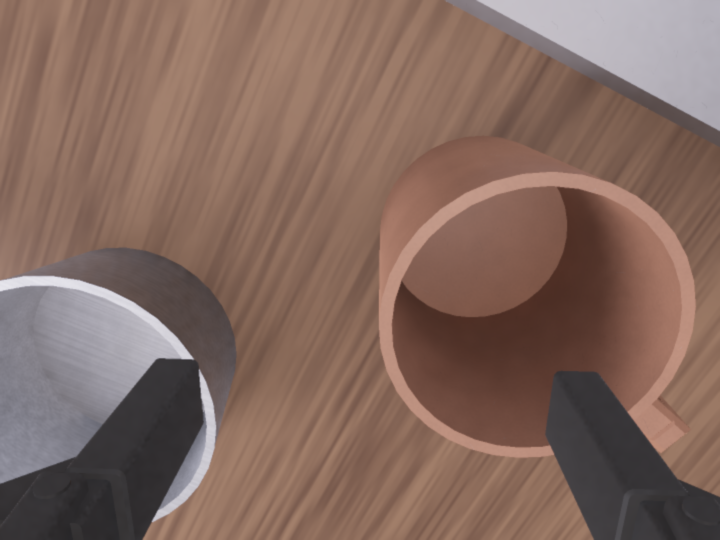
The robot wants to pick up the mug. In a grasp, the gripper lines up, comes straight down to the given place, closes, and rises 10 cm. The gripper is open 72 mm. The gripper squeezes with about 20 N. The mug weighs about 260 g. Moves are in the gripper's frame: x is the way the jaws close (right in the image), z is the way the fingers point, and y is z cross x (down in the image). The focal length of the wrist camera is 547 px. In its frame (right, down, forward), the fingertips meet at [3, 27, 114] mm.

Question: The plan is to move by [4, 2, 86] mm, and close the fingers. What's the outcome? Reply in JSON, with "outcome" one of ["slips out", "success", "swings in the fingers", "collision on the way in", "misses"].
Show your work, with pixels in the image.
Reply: Open fingertips: [287, 269] and [488, 274]
Their height above the table: 51 mm
Way in: clear.
The fingers overlap it by 48 mm from their tips.
Width at the pads: 4 mm
Once gripped, the pads press on it about 5° from head-on.
Weight: about 260 g
Center of mass: [505, 273], 45 mm horizontally from the middle of where it's gripped
The pads can hold that.
Answer: {"outcome": "success"}

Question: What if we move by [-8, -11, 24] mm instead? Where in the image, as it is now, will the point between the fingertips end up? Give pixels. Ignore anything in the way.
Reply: [342, 303]

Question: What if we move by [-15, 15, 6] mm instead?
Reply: [305, 438]

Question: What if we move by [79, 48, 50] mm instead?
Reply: [620, 451]
